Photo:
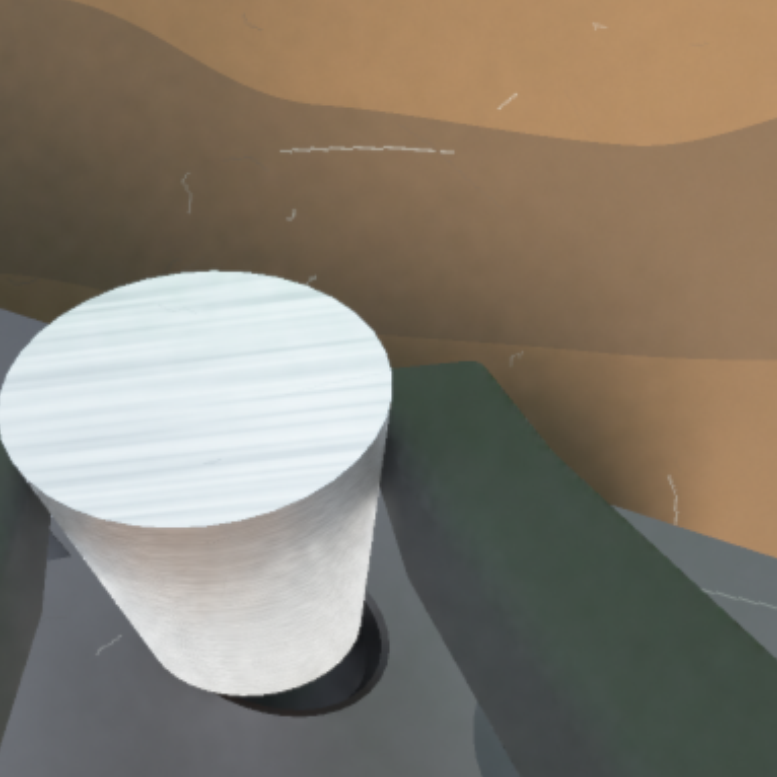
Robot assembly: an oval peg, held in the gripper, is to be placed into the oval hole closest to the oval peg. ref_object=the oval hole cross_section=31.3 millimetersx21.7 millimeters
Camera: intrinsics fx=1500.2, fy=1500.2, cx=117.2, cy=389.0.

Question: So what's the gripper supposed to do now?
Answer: Swing the oval peg's rear end 3° to the right and 4° toward the bottom of the picture, pivoting on its tip. Roll it 25° clockwise, as seen from its rear end. Move the oval peg 2 mm to the right. Then slide it straight in.
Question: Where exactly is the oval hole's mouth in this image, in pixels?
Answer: (270, 625)
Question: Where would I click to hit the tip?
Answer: (253, 622)
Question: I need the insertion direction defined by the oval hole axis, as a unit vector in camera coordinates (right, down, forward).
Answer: [0.08, 0.24, 0.97]
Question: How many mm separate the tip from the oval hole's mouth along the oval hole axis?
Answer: Can't tell exactly when looking along the axis: probably 0 to 13 mm. A side view would help.
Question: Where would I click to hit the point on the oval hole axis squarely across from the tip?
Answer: (271, 623)
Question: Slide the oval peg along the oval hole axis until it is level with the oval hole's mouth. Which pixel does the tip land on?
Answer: (253, 623)
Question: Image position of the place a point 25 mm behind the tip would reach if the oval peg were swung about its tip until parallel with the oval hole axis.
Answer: (254, 603)
